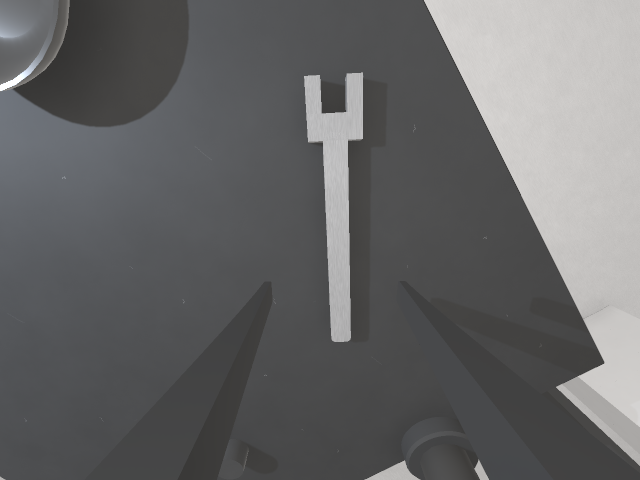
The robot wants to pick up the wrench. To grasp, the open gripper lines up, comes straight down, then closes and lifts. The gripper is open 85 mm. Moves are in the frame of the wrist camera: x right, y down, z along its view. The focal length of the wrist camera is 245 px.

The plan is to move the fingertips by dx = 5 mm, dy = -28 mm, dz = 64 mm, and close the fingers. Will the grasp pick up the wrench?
Yes.

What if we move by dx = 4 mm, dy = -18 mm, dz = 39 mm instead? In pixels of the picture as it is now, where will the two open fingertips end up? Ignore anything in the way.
(286, 260) and (387, 259)

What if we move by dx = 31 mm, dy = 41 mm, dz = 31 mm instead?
(317, 333) and (423, 333)

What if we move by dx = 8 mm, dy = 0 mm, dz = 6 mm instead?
(285, 289) and (406, 288)

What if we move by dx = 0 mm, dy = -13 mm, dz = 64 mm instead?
(285, 262) and (375, 262)

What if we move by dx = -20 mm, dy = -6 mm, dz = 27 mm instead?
(252, 275) and (360, 275)

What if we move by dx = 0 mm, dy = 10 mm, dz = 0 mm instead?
(271, 305) and (397, 304)

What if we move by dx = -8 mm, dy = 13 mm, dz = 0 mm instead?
(259, 310) and (384, 310)

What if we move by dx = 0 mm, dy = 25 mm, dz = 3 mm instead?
(272, 325) and (395, 325)
